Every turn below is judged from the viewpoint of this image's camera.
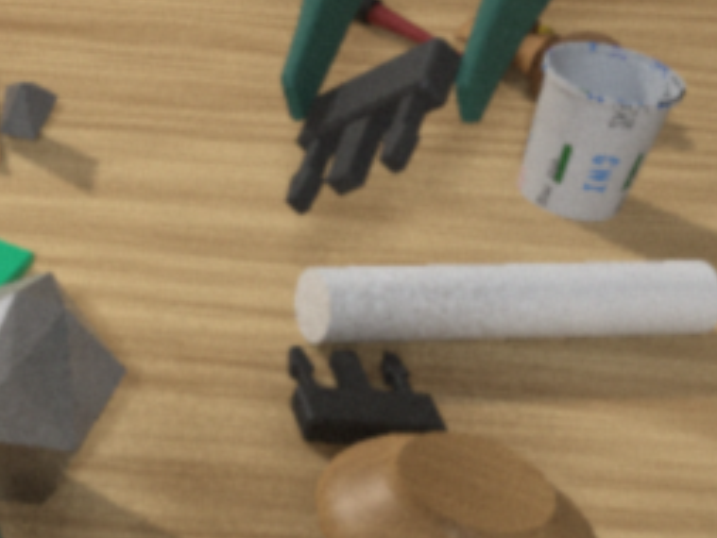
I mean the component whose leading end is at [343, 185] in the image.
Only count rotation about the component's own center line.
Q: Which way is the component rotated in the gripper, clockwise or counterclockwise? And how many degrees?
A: 30° counterclockwise
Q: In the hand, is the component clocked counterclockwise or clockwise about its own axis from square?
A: Counterclockwise
